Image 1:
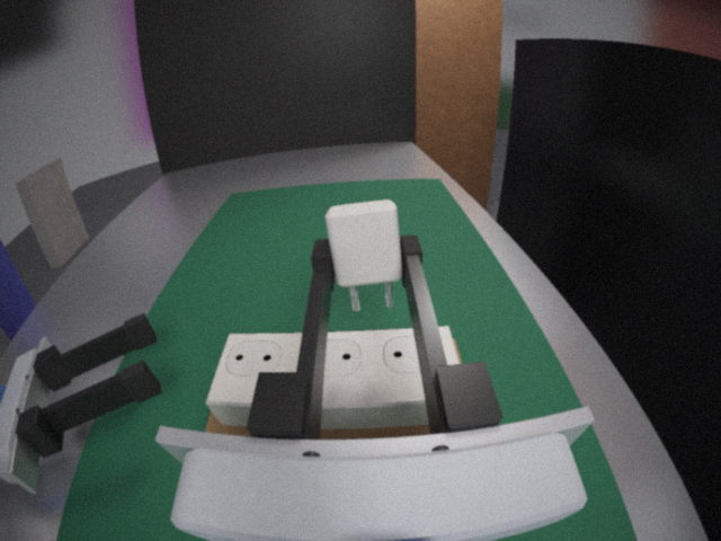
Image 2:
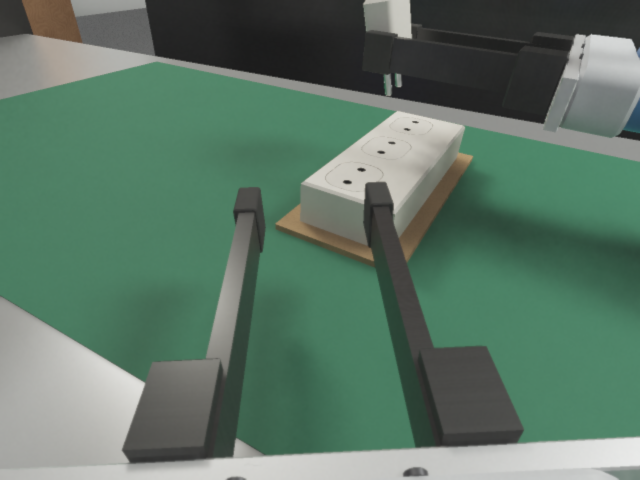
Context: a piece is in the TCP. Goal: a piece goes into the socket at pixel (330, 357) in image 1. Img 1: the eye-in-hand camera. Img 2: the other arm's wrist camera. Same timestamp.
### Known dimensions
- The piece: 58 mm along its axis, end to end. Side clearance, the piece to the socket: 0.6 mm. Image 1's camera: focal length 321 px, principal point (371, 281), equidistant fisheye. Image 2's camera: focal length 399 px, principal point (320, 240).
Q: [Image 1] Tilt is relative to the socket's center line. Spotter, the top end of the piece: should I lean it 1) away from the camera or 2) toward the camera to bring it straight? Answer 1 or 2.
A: 2

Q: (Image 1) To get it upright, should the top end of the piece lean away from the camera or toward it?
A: toward

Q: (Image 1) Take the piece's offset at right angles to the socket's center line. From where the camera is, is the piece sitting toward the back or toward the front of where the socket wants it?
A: back

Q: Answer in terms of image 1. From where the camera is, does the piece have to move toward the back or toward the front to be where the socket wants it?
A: front

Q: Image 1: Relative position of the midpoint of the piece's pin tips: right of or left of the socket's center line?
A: right

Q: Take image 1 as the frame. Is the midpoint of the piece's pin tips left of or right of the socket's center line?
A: right

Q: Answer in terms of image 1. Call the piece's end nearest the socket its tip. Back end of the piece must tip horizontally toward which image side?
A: Right

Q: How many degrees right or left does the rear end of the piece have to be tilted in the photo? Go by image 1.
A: 4° right.

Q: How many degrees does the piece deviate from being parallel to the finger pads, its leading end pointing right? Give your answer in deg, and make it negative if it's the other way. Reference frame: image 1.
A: 5
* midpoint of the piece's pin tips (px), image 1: (373, 307)
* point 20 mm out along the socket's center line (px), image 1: (326, 334)
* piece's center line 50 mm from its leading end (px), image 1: (362, 220)
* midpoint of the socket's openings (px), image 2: (386, 147)
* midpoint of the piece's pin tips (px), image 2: (393, 90)
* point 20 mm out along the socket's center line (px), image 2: (391, 118)
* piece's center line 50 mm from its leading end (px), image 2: (387, 8)
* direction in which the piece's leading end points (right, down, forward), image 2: [0.18, 0.81, 0.56]
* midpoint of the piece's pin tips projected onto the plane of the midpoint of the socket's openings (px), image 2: (387, 131)
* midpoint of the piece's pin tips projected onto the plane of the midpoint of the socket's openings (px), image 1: (374, 342)

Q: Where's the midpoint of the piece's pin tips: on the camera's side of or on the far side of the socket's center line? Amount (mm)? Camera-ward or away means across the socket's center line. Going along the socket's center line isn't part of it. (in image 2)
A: far side, 29 mm

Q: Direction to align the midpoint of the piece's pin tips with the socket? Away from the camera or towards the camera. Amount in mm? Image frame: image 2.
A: towards, 29 mm
